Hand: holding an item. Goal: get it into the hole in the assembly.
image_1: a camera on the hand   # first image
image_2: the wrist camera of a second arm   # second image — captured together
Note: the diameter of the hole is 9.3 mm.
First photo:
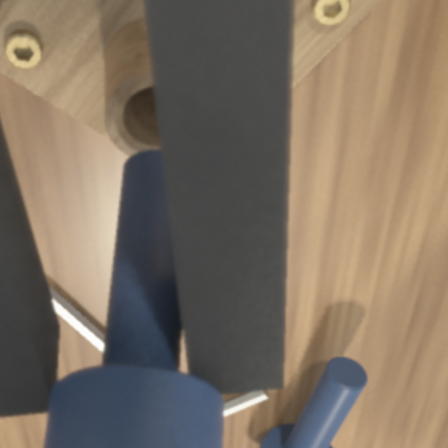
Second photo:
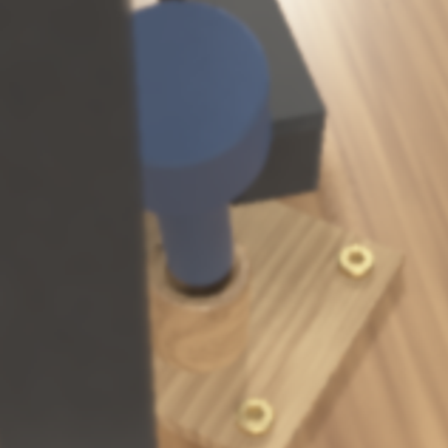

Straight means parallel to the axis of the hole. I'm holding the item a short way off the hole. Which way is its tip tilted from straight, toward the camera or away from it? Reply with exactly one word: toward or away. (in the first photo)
toward
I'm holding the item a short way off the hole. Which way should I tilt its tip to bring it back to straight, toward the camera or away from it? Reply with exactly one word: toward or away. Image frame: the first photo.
away
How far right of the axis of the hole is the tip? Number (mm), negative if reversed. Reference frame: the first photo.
-0.6
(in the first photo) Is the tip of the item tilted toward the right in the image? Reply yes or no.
yes
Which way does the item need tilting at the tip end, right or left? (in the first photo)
Left
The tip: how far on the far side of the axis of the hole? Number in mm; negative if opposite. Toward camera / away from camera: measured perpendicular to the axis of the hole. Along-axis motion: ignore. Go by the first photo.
3.1
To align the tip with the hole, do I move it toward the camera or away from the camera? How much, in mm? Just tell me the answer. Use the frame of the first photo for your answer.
3.1 mm toward
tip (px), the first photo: (157, 169)
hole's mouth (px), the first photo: (158, 120)
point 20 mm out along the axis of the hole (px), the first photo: (166, 220)
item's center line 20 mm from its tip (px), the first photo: (145, 305)
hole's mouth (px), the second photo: (199, 266)
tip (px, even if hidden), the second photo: (200, 255)
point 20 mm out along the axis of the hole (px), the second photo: (200, 162)
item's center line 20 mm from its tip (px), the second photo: (189, 185)
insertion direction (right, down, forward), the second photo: [0.05, 0.60, 0.80]
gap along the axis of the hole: 6.2 mm
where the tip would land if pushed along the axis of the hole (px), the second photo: (199, 285)
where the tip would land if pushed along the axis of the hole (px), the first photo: (155, 140)
